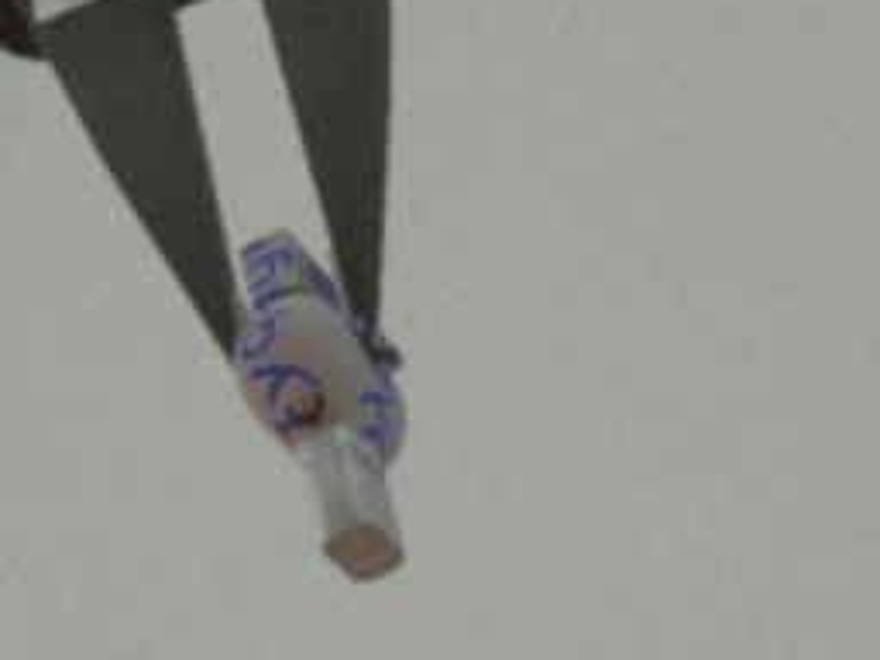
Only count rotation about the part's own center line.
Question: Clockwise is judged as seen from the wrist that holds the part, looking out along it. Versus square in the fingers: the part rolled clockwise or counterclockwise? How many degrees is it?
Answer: 10° clockwise
